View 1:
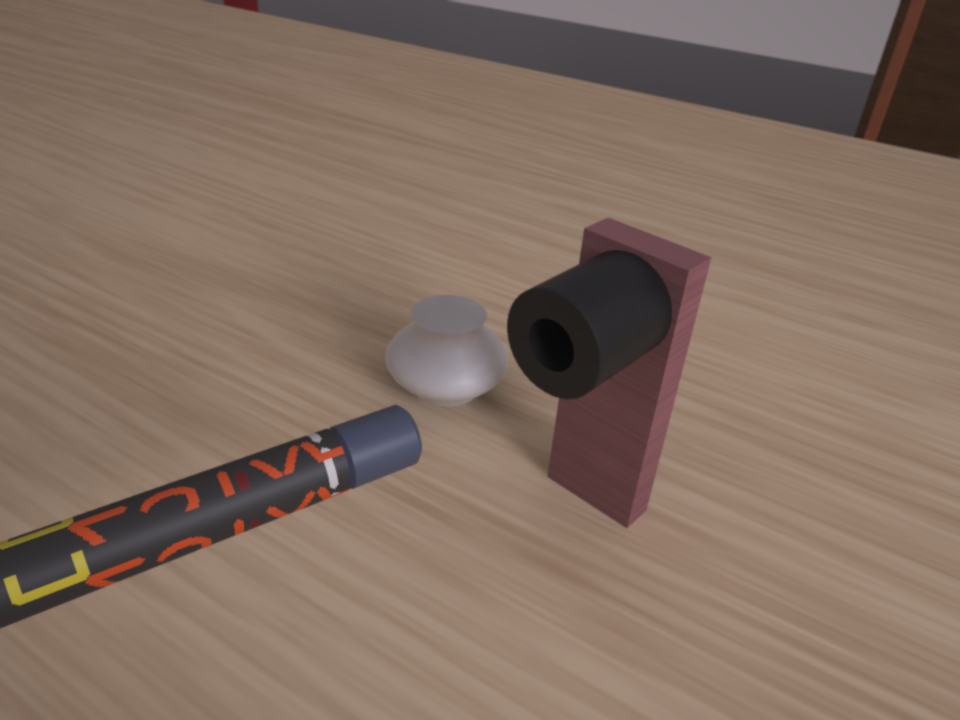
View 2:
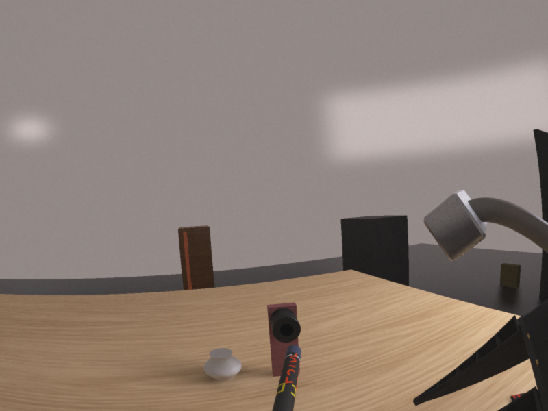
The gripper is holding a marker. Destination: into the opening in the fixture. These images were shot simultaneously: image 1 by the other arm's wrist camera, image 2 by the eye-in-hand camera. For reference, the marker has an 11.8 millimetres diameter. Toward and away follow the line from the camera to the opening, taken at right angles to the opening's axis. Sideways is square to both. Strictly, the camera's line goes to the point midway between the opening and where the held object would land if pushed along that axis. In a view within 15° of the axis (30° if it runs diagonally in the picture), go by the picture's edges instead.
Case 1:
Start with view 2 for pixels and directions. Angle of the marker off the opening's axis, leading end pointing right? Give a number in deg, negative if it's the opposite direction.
+13.3
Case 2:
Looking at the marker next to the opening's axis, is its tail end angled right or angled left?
left
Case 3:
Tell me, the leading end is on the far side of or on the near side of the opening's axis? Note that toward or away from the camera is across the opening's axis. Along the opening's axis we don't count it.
far side
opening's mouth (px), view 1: (550, 345)
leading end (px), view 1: (408, 432)
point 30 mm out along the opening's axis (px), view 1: (456, 400)
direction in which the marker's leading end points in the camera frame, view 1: [0.84, -0.28, 0.47]
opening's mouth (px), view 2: (286, 330)
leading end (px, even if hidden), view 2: (294, 350)
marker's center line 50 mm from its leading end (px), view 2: (287, 384)
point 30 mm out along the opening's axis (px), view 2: (291, 343)
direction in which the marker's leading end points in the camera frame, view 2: [0.14, 0.00, 0.99]
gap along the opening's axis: 42.7 mm
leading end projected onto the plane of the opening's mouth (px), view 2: (286, 331)
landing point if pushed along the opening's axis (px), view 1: (550, 349)
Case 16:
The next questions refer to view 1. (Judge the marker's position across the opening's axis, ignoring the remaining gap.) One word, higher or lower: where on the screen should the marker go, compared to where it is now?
higher
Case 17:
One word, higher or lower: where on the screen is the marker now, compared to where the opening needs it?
lower
